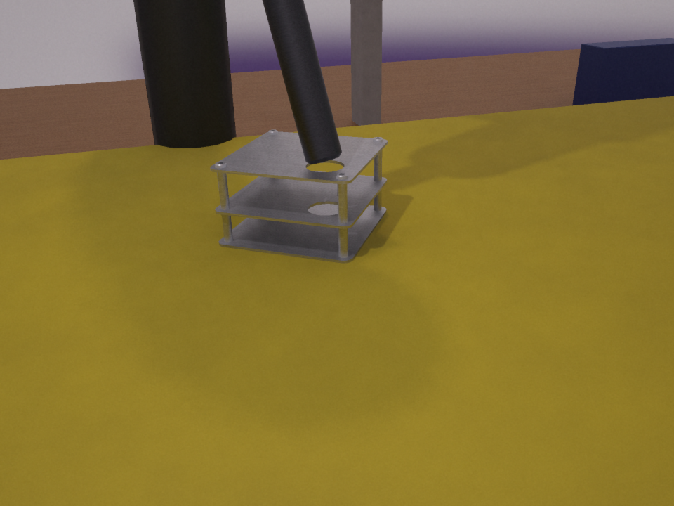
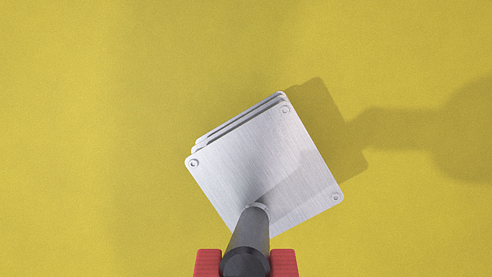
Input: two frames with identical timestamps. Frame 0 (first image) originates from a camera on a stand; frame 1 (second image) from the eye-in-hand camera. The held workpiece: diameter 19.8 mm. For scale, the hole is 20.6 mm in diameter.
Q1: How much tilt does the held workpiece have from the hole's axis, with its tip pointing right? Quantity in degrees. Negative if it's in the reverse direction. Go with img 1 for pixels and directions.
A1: +13

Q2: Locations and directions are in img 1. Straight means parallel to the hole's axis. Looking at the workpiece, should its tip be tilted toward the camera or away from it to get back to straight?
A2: away

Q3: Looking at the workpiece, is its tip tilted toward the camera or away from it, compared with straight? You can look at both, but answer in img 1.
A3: toward

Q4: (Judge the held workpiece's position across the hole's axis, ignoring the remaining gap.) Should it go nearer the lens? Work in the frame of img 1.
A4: No

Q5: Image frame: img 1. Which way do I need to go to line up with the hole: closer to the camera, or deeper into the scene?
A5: Deeper into the scene.
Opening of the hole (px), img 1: (325, 166)
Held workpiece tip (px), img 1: (324, 160)
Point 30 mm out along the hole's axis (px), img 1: (323, 109)
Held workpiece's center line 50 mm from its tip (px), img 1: (299, 63)
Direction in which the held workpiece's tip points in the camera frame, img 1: [0.25, 0.94, 0.22]
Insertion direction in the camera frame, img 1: [0.02, 0.90, 0.44]
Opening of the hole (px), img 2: (255, 216)
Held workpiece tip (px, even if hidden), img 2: (254, 220)
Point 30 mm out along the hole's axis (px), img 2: (256, 240)
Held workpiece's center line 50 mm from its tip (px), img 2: (250, 238)
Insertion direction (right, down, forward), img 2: [0.02, -0.27, 0.96]
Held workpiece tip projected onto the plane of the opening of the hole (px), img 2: (254, 218)
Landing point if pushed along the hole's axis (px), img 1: (325, 167)
